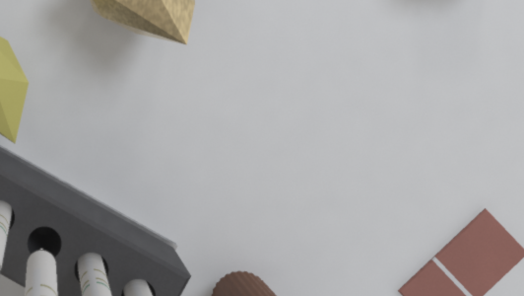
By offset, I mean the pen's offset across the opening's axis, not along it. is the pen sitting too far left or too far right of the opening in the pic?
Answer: too far left
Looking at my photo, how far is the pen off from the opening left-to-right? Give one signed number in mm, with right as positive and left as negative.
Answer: -0.9 mm
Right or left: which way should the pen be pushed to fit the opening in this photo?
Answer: It should be pushed to the right.
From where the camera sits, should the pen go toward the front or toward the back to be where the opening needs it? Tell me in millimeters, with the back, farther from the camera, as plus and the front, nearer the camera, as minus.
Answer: +0.8 mm
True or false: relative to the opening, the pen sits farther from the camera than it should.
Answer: False
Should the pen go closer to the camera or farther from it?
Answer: Farther
